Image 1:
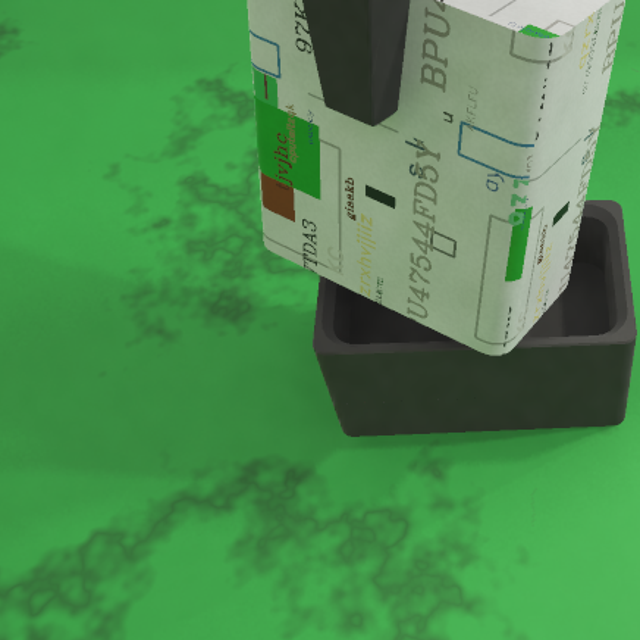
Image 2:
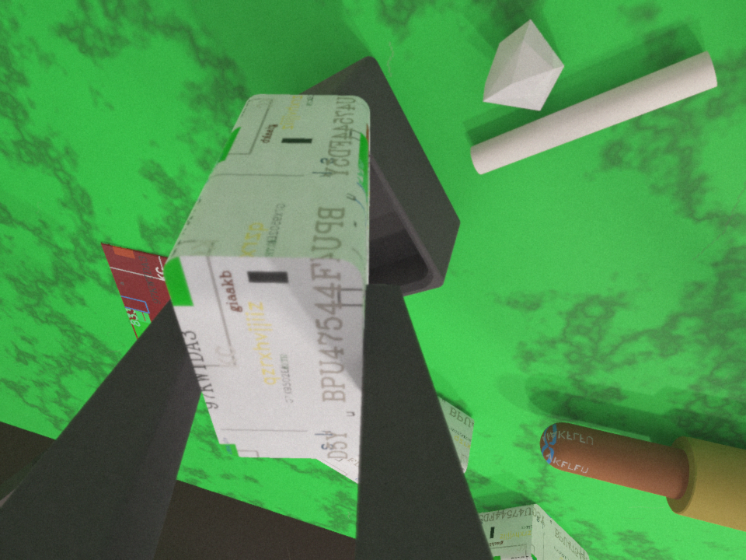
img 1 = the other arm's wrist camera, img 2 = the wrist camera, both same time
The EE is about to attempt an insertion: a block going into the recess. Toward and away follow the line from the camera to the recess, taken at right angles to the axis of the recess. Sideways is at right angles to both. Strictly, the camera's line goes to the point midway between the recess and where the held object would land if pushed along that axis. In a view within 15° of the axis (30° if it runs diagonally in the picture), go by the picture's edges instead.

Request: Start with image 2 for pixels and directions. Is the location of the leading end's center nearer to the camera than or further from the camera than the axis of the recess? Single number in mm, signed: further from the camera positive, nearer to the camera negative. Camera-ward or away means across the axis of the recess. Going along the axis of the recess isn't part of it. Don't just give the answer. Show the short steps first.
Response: Image 2: leading end at (313, 196), recess at (341, 219)
Image 1: leading end at (418, 261), recess at (475, 271)
Let g be the gap along the axis, d the offset away from image 2's camera, and s the offset to the right in image 2
s ≈ -10.7 mm
In image 2 it looks -1.7 mm out along the axis: 0.62 g + 0.78 d + 0.04 s = -1.7
In image 1 it looks 3.3 mm out along the axis: 0.62 g - 0.71 d + 0.33 s = 3.3
Solving: g = 4.8 mm, d = -5.4 mm
Final answer: -5.4
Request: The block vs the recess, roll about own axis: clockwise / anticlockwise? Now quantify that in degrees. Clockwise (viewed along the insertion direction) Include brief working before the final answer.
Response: Across its leading end, its midline runs from (258, 195) to (369, 197)
Matched to the recess, that would run from (269, 219) to (361, 171)
So it's rolled about 31° clockwise
Final answer: 31° clockwise
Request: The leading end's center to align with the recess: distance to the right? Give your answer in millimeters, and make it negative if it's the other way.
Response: +10.7
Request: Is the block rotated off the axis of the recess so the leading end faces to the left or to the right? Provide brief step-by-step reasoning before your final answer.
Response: Leading end at (313, 196)
50 mm back along its center line: (290, 317)
If it were straight, that would be at (232, 308)
The difference has a component of 53.6 px to the right
At about 4.58 px/mm, that's 53.6 / 4.58 = 11.7 mm
Its back end leans asin(11.7 / 50) = 14° that way, so its leading end points to the left
Final answer: Left
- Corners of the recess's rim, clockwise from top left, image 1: (340, 218), (607, 210), (620, 329), (329, 339)
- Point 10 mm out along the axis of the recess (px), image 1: (472, 242)
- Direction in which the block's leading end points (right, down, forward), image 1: [-0.16, 0.72, 0.68]
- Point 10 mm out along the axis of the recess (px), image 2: (330, 237)
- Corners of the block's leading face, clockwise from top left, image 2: (242, 93), (370, 95), (368, 275), (270, 273)
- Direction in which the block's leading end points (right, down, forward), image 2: [0.01, -0.66, 0.75]
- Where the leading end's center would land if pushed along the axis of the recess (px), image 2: (319, 188)
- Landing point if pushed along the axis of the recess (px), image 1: (420, 274)
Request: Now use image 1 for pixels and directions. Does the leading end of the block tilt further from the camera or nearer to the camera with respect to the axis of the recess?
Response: Nearer
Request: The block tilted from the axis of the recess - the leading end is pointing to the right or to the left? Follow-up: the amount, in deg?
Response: 10° left
